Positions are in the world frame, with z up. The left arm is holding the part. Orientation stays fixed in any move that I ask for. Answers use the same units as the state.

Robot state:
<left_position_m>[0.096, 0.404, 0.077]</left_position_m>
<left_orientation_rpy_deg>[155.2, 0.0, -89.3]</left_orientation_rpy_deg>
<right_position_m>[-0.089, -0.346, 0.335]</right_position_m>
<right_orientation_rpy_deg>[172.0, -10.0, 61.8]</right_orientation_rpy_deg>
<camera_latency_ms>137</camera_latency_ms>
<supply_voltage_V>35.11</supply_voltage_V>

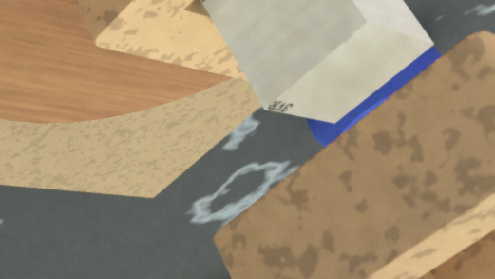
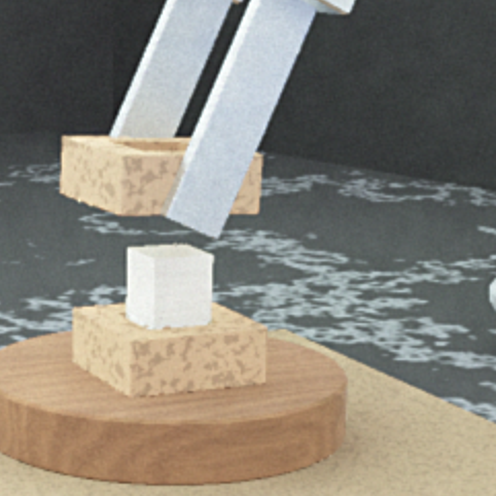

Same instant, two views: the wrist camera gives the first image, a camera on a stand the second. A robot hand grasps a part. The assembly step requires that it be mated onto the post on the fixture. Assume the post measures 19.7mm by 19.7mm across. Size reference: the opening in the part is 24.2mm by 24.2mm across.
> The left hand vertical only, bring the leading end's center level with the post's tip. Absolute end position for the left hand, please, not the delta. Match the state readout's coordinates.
[0.096, 0.404, 0.062]
